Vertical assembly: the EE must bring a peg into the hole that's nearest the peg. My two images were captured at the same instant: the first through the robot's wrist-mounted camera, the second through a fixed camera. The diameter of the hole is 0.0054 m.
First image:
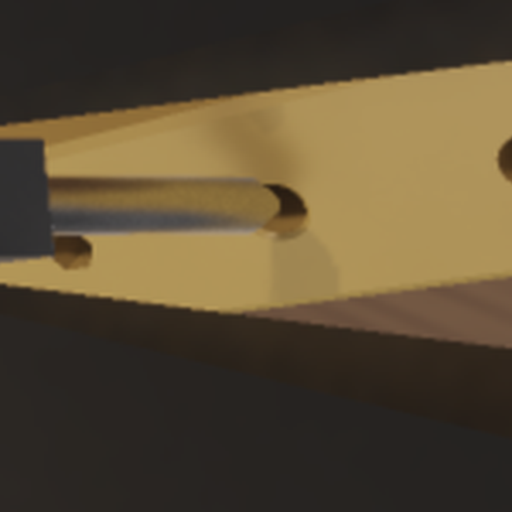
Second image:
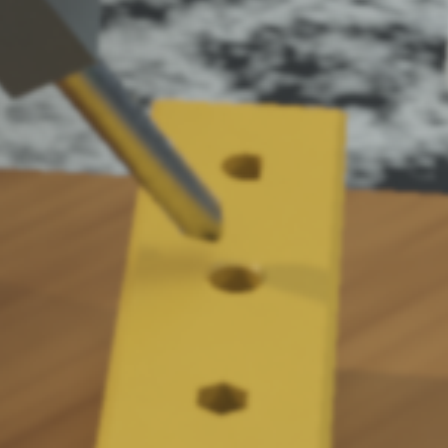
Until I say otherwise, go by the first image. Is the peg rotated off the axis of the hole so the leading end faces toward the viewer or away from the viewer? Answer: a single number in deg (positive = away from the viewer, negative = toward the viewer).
10

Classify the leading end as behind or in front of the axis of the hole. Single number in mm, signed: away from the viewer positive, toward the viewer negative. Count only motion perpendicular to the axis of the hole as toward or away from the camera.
-2.9

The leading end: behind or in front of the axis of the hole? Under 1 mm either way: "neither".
in front

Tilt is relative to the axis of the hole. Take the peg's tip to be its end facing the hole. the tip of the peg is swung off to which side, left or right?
right

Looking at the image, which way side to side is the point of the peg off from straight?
Right

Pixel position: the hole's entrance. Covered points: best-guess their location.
[273, 211]

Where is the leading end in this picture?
[270, 205]

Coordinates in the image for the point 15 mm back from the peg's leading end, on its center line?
[143, 205]

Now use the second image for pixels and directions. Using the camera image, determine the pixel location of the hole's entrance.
[235, 276]

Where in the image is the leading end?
[216, 235]

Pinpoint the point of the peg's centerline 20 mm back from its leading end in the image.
[112, 112]

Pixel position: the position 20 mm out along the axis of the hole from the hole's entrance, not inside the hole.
[242, 104]

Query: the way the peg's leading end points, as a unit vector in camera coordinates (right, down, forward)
[0.48, 0.50, 0.72]

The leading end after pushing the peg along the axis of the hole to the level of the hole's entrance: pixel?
[215, 264]

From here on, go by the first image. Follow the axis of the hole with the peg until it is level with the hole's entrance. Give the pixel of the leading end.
[283, 187]

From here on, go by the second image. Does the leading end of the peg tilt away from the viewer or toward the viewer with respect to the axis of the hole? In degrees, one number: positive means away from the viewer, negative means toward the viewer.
15
